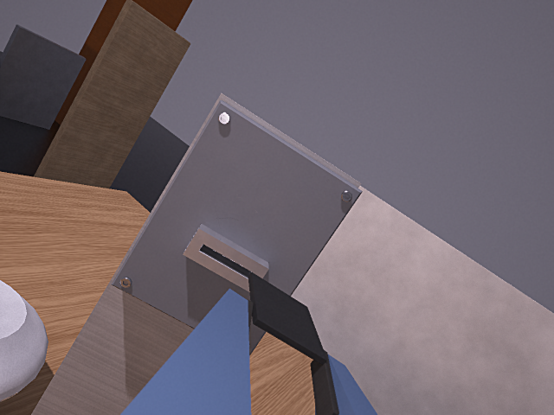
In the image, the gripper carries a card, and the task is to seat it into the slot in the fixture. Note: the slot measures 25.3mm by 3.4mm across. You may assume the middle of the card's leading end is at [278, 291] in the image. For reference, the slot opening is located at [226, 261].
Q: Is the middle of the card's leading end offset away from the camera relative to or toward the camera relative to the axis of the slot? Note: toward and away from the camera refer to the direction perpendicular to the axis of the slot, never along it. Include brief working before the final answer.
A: Leading end at [278, 291], slot at [226, 261]
Gap along the axis ≈ 42.4 mm
Pushed straight in, it lands at [273, 251]
Its miss has a component of 12.2 px toward the camera
Scale that way ≈ 2.14 px/mm
Offset = 12.2 / 2.14 = 5.7 mm
Answer: Toward
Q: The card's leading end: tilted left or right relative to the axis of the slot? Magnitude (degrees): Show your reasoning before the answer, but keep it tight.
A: Leading end at [278, 291]
30 mm back along its center line: [290, 338]
If it were straight, that would be at [283, 337]
The difference has a component of 6.4 px right
At about 3.6 px/mm, that's 6.4 / 3.6 = 1.8 mm
Its back end leans asin(1.8 / 30) = 3° that way, so its leading end points left
Answer: Left, 3°
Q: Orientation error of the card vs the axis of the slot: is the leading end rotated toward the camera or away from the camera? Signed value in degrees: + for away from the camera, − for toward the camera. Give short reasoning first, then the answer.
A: Leading end at [278, 291]
30 mm back along its center line: [290, 338]
If it were straight, that would be at [283, 337]
The difference has a component of 1.1 px away from the camera
At about 3.26 px/mm, that's 1.1 / 3.26 = 0.3 mm
Its back end leans asin(0.3 / 30) = 1° that way, so its leading end points toward the camera
Answer: -1
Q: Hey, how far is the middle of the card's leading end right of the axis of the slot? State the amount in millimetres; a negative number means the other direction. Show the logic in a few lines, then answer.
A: Leading end at [278, 291], slot at [226, 261]
Gap along the axis ≈ 42.4 mm
Pushed straight in, it lands at [273, 251]
Its miss has a component of 46.6 px right
Scale that way ≈ 2.26 px/mm
Offset = 46.6 / 2.26 = 20.6 mm
Answer: 20.6
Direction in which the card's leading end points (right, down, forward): [-0.11, -0.24, 0.96]
